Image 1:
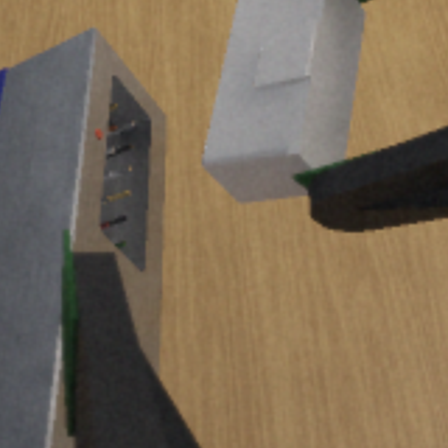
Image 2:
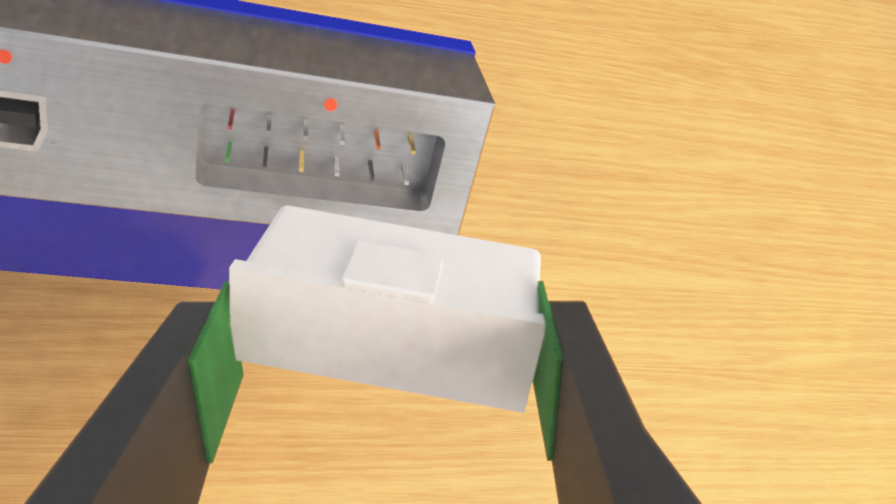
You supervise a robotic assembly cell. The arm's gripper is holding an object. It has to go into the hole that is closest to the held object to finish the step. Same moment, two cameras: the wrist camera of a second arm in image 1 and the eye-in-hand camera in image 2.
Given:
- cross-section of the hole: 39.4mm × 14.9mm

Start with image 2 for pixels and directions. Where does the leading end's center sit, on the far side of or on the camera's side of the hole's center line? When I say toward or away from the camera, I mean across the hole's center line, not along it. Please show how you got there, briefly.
Image 2: leading end at [405, 267], hole at [321, 160]
Image 1: leading end at [239, 97], hole at [127, 168]
Let g be the gap along the axis, d the offset away from image 2's camera, and s the offset to the right in image 2
s ≈ 11.4 mm
In image 2 it looks 16.0 mm out along the axis: 0.48 g + 0.87 d - 0.08 s = 16.0
In image 1 it looks 24.1 mm out along the axis: 0.91 g + 0.34 d + 0.23 s = 24.1
Solving: g = 20.6 mm, d = 8.1 mm
=> far side

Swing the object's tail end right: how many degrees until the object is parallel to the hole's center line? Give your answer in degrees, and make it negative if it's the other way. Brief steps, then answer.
Leading end at [405, 267]
10 mm back along its center line: [393, 305]
If it were straight, that would be at [412, 309]
The difference has a component of 18.3 px left
At about 7.14 px/mm, that's 18.3 / 7.14 = 2.6 mm
Its tail end leans asin(2.6 / 10) = 15° that way, so its leading end points right
=> 15

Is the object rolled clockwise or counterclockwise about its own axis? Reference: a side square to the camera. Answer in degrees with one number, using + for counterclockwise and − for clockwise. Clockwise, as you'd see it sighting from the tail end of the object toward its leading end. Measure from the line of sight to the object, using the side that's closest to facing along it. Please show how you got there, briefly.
Across its leading end, its midline runs from [279, 245] to [533, 290]
Square to the camera, that would run from [280, 228] to [527, 305]
So it's rolled about 9° counterclockwise
=> 9

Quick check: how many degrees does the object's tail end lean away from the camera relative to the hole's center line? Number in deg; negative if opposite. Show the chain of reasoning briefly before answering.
Leading end at [405, 267]
10 mm back along its center line: [393, 305]
If it were straight, that would be at [412, 309]
The difference has a component of 5.1 px towards the camera
At about 5.49 px/mm, that's 5.1 / 5.49 = 0.9 mm
Its tail end leans asin(0.9 / 10) = 5° that way, so its leading end points away from the camera
=> -5

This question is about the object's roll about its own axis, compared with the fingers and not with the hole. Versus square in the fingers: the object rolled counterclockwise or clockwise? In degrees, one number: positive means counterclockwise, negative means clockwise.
-7

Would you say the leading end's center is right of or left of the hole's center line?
right

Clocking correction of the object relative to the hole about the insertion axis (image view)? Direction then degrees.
CW 5 deg

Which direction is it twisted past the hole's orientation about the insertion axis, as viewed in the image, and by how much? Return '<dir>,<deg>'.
counterclockwise,5
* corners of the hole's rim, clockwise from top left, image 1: [112, 71], [151, 119], [144, 275], [98, 229]
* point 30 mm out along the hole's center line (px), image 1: [279, 110]
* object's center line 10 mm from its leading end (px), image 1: [288, 86]
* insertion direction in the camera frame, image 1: [-0.80, 0.31, 0.51]
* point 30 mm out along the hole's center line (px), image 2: [324, 270]
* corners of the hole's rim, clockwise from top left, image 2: [199, 101], [447, 137], [428, 212], [194, 184]
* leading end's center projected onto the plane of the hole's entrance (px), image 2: [393, 196]
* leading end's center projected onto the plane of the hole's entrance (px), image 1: [144, 135]
